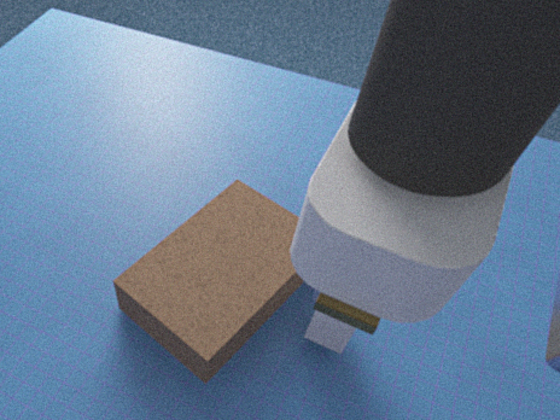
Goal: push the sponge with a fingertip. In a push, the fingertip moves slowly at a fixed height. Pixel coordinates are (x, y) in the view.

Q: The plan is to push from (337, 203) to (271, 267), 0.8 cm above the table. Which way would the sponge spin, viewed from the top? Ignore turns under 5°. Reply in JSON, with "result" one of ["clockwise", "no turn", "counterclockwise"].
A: {"result": "clockwise"}
